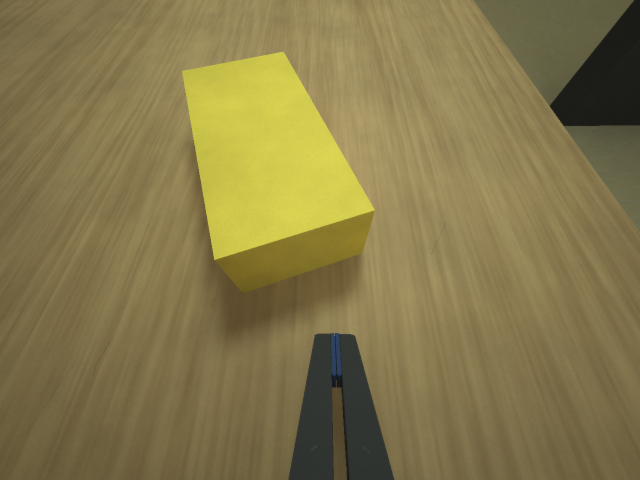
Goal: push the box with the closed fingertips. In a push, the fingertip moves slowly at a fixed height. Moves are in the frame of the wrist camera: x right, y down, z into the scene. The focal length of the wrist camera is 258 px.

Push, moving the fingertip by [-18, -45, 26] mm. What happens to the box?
It slides along with almost no turn.
